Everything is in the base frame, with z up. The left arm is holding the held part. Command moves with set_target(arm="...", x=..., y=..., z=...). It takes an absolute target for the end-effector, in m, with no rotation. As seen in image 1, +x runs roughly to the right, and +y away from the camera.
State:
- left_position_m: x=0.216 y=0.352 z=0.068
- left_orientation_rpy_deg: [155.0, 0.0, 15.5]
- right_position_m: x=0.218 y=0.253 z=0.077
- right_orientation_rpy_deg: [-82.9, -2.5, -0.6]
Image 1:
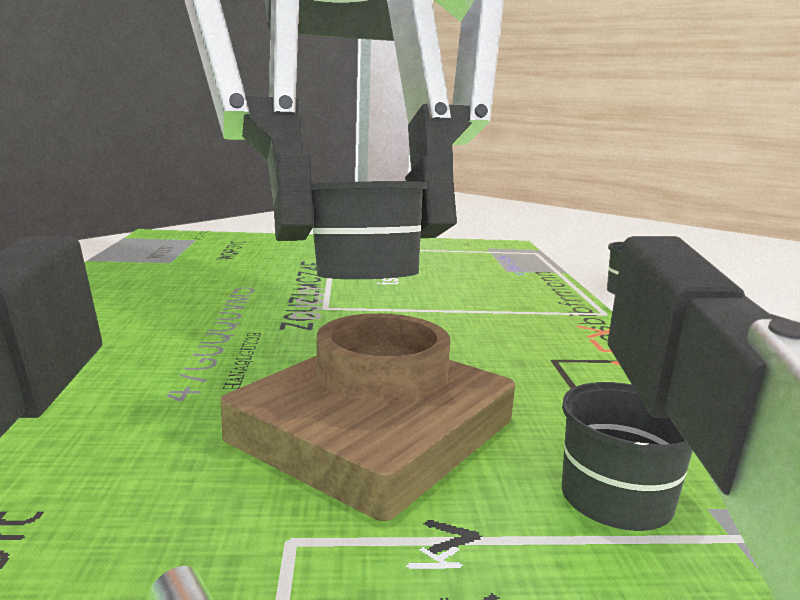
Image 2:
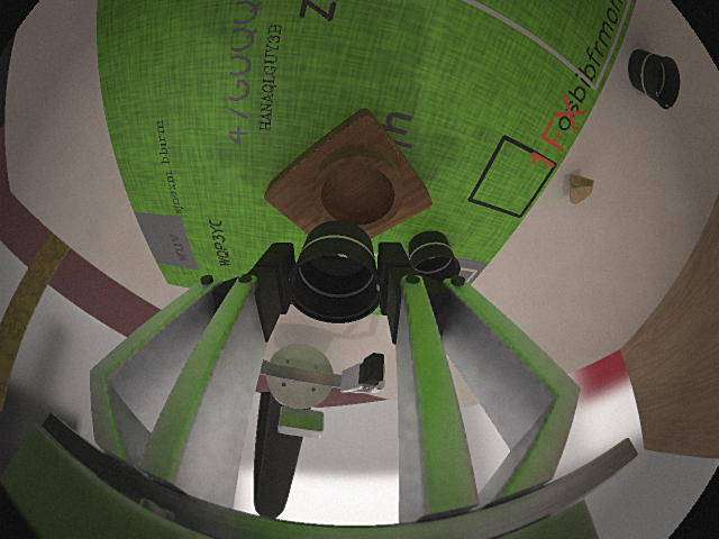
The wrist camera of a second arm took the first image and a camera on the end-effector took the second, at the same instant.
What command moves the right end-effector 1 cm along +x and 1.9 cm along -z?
set_target(arm="right", x=0.228, y=0.253, z=0.058)

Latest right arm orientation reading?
[-82.9, -2.5, -0.6]

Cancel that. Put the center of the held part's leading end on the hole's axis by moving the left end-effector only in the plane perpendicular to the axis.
set_target(arm="left", x=0.222, y=0.367, z=0.068)
